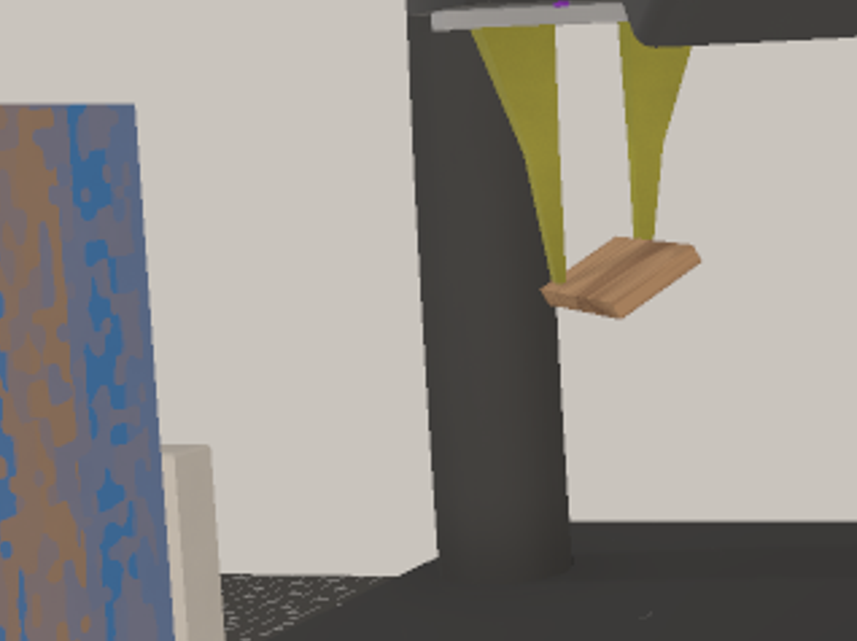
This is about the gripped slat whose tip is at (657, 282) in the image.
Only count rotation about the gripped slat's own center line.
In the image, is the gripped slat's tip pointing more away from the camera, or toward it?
Toward
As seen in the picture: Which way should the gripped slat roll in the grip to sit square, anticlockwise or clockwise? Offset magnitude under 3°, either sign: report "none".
Clockwise
